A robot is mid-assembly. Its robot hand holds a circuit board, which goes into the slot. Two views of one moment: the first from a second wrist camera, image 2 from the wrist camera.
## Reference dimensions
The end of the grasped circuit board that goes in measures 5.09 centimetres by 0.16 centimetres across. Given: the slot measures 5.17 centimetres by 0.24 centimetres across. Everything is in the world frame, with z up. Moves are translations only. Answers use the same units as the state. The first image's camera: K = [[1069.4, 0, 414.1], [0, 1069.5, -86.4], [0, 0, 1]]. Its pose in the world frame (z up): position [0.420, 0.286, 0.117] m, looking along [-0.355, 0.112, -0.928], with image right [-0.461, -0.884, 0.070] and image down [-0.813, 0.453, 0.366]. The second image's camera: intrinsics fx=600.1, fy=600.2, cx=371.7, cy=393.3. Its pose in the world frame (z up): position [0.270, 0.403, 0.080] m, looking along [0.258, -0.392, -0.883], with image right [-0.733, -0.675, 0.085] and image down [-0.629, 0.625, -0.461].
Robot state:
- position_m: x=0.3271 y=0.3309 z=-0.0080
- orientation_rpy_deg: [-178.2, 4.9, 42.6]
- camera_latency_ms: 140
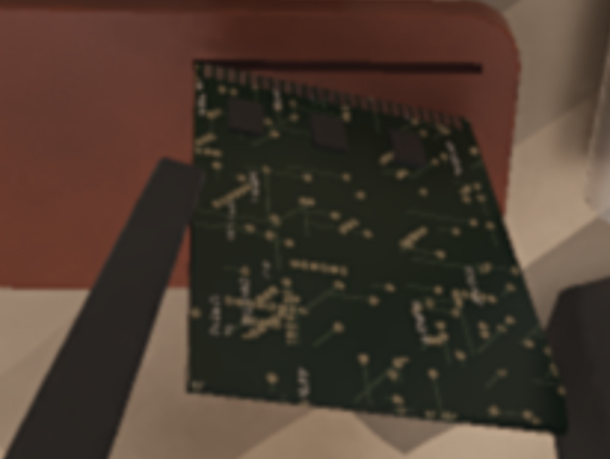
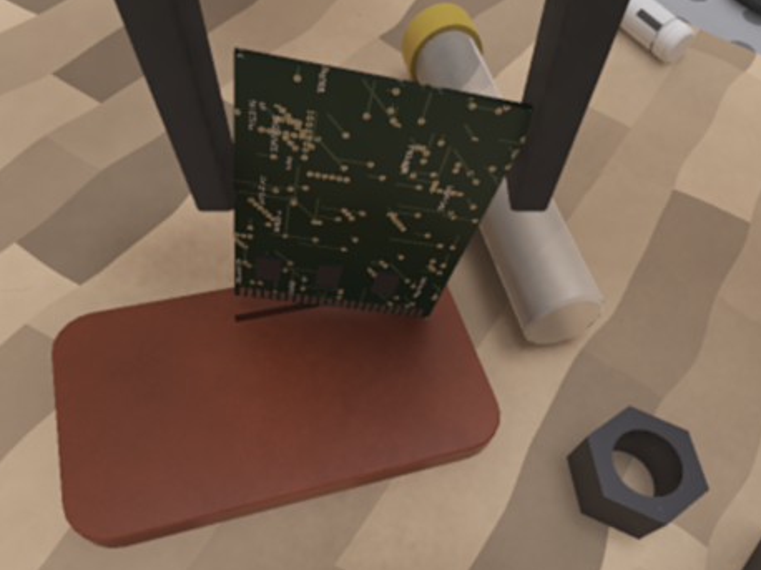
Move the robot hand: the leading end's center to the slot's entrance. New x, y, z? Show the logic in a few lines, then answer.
Now at x=0.3271 y=0.3309 z=-0.0080
Move by x=0.0030 y=-0.0022 z=-0.0032
x: 0.3271 + 0.0030 = 0.3301
y: 0.3309 - 0.0022 = 0.3287
z: -0.0080 - 0.0032 = -0.0112
Answer: x=0.3301 y=0.3287 z=-0.0112

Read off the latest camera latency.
140 ms
